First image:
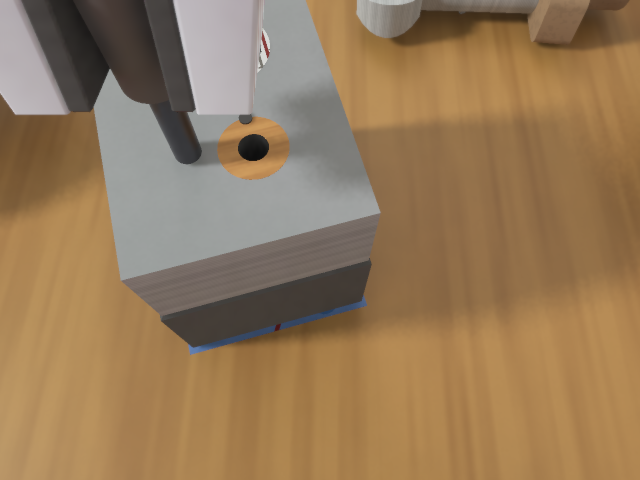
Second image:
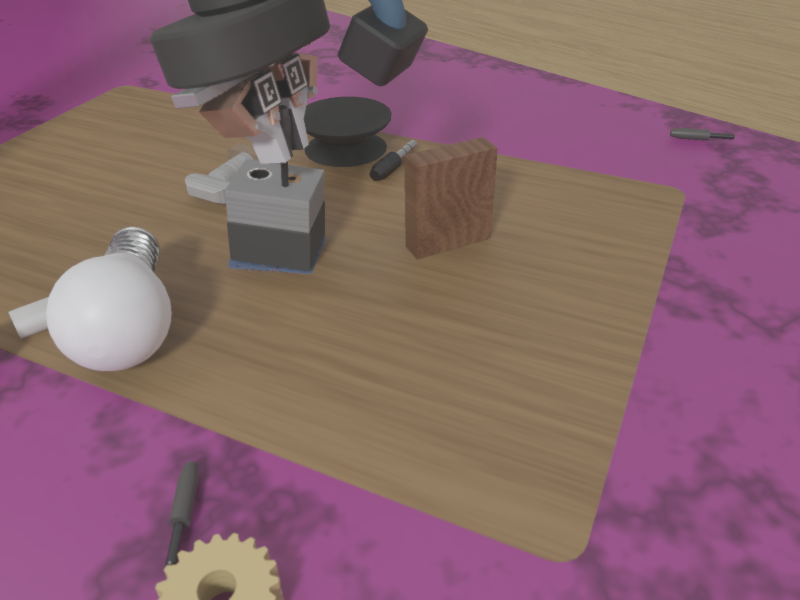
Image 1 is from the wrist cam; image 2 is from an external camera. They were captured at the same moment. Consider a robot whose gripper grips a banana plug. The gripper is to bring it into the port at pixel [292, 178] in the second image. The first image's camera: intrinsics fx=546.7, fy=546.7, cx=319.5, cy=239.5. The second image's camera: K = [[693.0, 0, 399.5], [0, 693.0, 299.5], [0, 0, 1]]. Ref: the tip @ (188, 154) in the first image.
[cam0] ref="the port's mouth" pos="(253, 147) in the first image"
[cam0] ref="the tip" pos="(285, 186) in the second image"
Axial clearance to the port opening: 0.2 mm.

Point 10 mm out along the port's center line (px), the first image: (244, 107)
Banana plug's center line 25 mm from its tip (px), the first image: (134, 30)
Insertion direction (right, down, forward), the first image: [0.00, 0.36, 0.93]
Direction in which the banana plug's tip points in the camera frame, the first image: [0.00, 0.36, 0.93]
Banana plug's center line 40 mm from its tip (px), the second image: (282, 118)
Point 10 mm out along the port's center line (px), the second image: (291, 162)
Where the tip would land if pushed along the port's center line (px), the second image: (285, 186)
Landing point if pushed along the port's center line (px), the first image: (189, 154)
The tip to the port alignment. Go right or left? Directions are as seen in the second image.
Right
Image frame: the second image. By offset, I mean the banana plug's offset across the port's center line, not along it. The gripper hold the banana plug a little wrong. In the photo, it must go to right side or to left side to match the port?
Right side
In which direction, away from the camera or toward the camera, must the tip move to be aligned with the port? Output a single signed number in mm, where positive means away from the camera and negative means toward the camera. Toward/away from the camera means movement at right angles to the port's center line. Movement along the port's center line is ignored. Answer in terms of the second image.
8.6
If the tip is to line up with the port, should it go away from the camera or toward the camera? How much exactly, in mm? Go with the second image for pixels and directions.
Away, 8.6 mm
